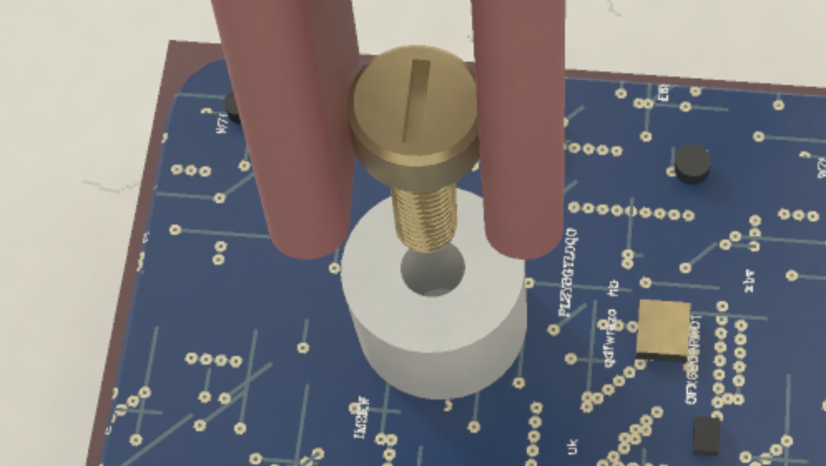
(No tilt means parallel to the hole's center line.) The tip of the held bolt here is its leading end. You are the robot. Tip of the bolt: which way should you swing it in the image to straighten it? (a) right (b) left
a

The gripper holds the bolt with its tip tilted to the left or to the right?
The tip is tilted to the left.

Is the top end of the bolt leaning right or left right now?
Right
